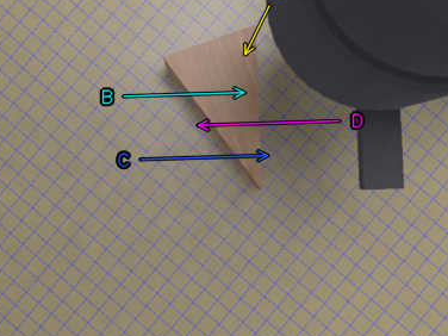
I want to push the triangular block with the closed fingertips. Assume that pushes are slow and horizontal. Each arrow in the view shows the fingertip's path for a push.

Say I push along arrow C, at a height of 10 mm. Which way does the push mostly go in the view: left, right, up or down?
right

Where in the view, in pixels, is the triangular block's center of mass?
(225, 93)

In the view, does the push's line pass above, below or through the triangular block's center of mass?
Below it

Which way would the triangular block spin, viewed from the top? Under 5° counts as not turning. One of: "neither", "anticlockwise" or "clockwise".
anticlockwise
